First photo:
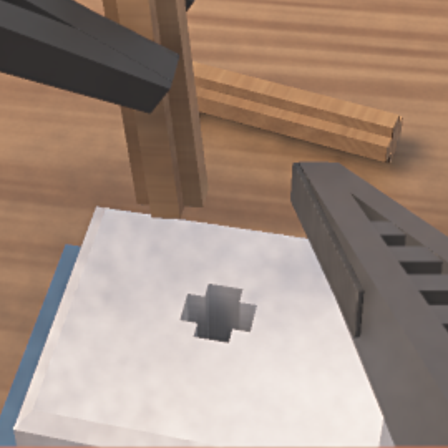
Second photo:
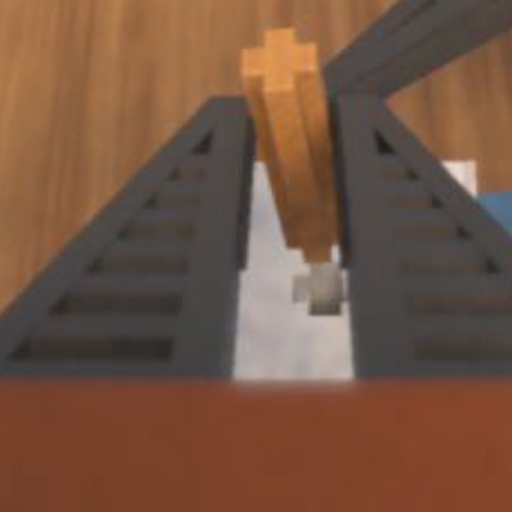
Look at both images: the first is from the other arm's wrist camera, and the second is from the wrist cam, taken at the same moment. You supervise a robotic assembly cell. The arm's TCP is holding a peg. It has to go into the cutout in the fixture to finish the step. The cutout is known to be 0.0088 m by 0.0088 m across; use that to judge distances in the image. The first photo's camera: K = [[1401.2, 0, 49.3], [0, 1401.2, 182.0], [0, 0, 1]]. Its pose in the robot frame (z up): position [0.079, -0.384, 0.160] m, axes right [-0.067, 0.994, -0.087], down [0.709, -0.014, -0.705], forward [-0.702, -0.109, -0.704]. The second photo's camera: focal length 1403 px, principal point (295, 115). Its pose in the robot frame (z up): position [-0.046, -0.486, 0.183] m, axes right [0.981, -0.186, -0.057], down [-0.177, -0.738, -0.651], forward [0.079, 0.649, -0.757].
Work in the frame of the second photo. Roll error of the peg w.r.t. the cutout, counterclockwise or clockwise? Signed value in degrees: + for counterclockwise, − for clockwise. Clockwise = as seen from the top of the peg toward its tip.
2
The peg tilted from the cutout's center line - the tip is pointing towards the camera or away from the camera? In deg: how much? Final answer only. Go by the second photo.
Away, 6°
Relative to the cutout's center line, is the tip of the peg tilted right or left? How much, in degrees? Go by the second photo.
Right, 4°
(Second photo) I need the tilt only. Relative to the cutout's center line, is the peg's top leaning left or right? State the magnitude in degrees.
Left, 4°
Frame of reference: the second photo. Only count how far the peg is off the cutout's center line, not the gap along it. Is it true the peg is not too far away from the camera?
Yes
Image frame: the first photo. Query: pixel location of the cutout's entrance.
(218, 312)
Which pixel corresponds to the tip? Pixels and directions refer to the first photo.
(172, 197)
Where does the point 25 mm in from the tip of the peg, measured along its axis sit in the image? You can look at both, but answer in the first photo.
(145, 15)
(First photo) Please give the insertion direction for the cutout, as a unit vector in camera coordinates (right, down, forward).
[0.09, 0.71, 0.70]
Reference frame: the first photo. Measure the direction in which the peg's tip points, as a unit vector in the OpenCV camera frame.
[0.17, 0.76, 0.63]
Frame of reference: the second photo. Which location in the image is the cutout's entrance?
(325, 288)
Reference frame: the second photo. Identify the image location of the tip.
(318, 236)
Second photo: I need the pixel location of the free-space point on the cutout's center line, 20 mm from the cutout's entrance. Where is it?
(318, 197)
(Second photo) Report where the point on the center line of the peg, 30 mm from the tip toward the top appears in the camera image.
(286, 92)
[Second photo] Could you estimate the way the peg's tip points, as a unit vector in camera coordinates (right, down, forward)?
[0.12, 0.57, 0.81]
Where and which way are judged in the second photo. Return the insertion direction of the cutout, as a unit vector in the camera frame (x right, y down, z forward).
[0.06, 0.65, 0.76]
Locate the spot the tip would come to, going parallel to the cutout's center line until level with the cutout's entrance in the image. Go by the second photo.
(324, 322)
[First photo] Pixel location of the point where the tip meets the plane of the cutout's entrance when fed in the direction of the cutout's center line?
(176, 305)
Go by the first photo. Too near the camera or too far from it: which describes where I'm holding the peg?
Too far from it.
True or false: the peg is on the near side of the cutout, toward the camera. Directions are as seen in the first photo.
False
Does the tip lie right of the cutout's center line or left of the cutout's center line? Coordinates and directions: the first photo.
Left
